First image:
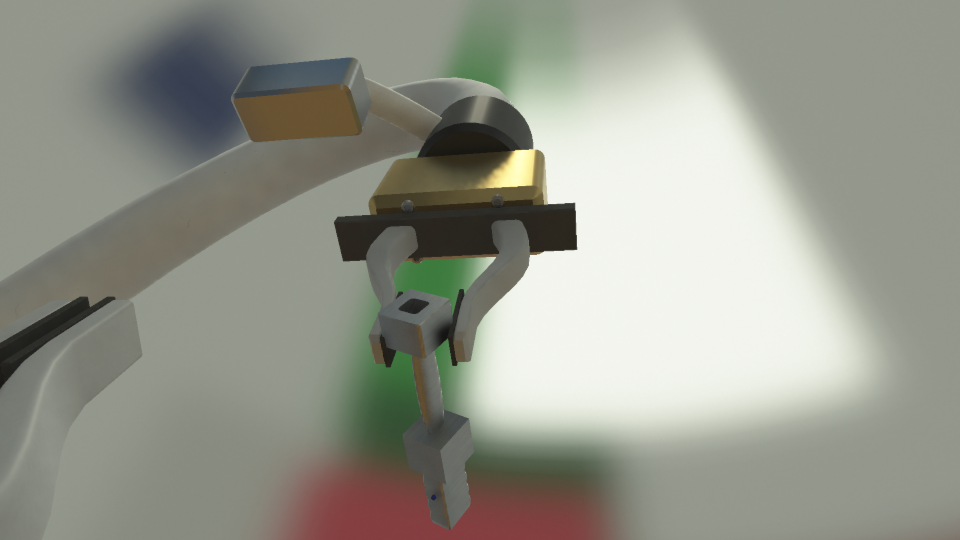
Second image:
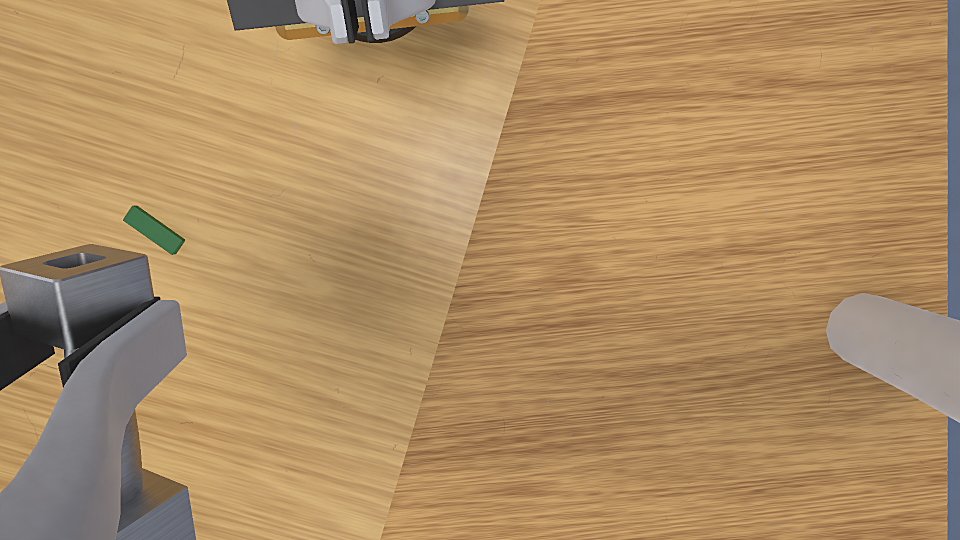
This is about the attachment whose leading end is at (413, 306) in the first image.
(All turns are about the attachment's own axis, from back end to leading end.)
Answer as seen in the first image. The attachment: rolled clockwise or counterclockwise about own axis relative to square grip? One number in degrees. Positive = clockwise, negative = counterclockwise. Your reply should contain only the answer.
+27
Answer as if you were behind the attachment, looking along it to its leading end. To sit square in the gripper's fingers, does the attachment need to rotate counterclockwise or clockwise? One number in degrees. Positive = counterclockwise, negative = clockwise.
-27
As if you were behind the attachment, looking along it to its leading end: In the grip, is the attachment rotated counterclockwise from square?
Yes
